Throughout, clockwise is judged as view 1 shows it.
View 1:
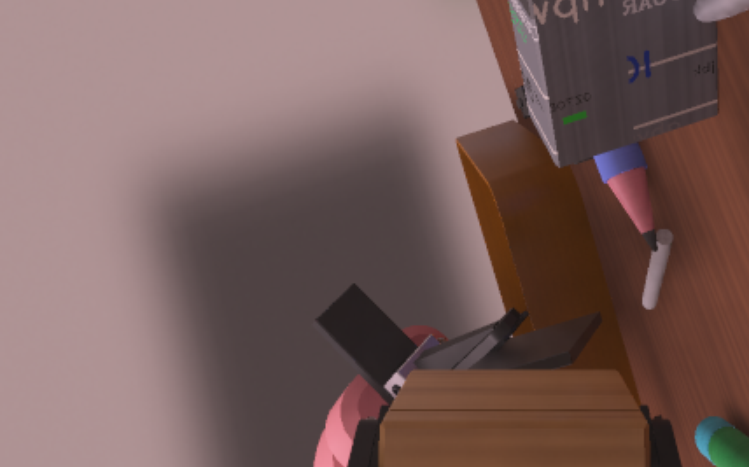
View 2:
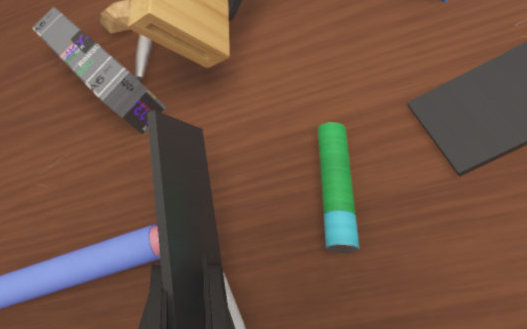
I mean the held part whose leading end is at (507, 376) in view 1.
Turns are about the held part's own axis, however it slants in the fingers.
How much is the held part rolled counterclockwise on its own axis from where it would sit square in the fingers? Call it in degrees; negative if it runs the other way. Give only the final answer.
-30
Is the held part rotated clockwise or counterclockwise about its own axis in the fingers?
clockwise
